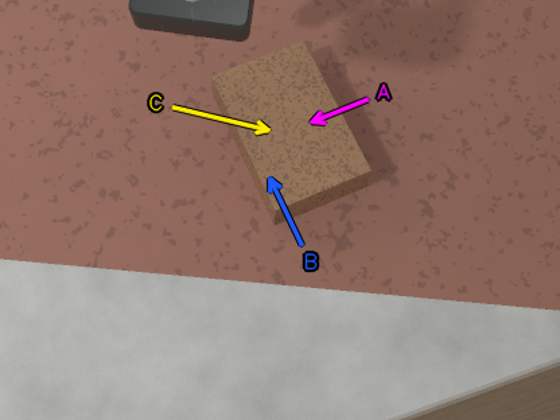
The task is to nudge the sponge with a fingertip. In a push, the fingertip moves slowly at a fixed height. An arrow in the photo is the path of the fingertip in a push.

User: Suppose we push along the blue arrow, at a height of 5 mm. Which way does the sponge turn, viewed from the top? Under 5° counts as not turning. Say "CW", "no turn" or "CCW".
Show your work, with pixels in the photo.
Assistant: The push goes from (301, 244) to (270, 179).
In the photo, it goes mostly up.
The center of mass is at (289, 131). Projected to the push's height, it's at (288, 137).
The push's line passes left of the center of mass.
Pushing up, left of the center of mass, turns it clockwise.
Answer: CW
